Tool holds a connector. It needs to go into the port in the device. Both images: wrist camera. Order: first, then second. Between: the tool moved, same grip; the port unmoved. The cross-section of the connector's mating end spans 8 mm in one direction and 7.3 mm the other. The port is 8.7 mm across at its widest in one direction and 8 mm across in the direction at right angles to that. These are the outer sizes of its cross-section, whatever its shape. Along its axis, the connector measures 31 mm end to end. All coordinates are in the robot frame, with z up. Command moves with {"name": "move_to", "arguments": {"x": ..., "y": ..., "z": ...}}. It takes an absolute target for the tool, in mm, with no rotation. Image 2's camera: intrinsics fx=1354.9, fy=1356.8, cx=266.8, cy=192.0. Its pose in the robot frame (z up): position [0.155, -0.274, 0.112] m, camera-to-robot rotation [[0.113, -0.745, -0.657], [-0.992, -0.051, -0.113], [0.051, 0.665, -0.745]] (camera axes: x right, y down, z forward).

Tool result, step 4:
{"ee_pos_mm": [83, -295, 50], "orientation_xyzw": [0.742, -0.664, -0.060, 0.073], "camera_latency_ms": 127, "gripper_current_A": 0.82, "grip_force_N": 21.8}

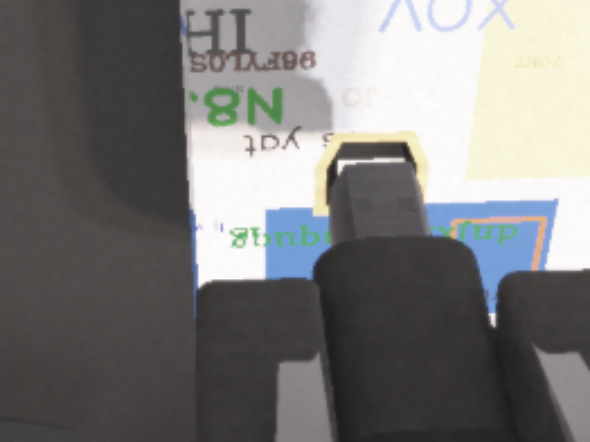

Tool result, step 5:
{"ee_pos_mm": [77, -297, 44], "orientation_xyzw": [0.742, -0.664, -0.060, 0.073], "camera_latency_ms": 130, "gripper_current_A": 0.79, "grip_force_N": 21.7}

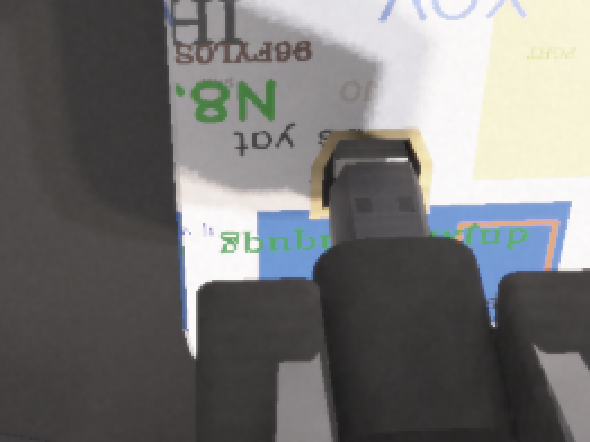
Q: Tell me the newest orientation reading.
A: [0.742, -0.664, -0.060, 0.073]
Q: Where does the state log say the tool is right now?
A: [77, -297, 44]
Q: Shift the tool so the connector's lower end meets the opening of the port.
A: {"name": "move_to", "arguments": {"x": 77, "y": -297, "z": 42}}
